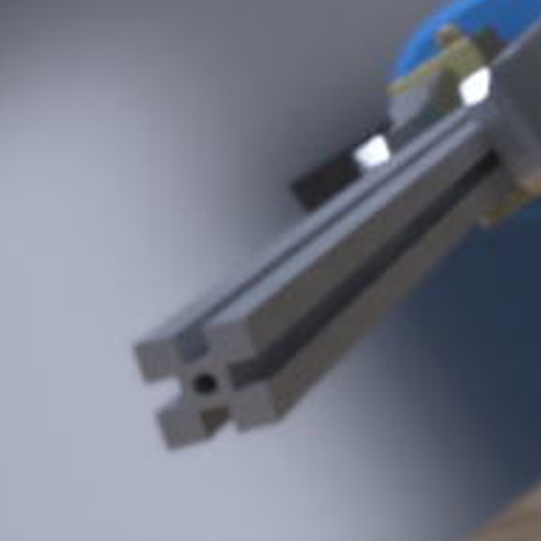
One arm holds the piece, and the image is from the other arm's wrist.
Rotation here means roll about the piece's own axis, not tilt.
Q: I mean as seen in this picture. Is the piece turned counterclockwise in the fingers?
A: No
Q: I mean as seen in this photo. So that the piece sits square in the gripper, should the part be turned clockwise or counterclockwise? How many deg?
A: 18° counterclockwise
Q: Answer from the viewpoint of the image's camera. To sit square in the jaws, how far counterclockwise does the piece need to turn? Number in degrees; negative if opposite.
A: +18
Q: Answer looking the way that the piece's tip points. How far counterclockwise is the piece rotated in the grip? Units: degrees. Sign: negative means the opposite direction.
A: +18
